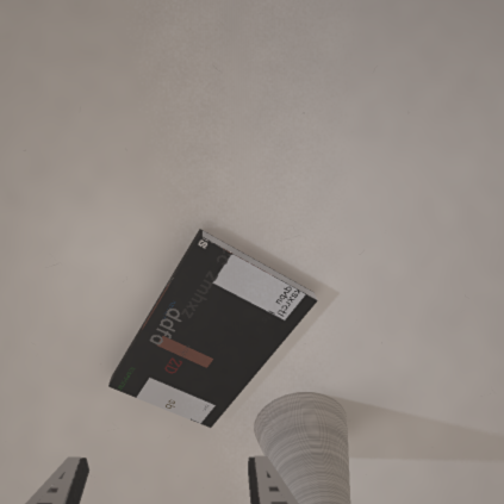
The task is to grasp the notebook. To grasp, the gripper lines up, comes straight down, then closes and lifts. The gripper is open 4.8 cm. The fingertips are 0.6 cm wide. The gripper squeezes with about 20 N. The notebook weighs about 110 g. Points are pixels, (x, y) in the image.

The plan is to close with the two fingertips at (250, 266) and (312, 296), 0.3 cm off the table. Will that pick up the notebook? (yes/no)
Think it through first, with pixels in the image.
Way in: a finger hits the notebook at (247, 275).
Answer: no
